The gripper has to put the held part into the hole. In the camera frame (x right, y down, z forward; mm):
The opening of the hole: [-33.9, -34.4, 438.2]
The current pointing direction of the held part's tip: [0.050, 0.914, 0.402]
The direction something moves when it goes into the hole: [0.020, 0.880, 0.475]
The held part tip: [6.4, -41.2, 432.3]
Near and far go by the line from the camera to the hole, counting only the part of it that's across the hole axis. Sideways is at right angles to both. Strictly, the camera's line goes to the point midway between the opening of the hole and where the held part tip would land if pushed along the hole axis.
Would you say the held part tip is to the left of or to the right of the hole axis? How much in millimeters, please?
right, 40.4 mm

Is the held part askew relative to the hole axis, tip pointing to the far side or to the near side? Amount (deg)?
near side, 5 deg

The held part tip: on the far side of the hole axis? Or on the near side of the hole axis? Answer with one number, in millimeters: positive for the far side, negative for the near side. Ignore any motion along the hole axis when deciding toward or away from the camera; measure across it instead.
-3.7

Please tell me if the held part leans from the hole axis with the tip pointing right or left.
right
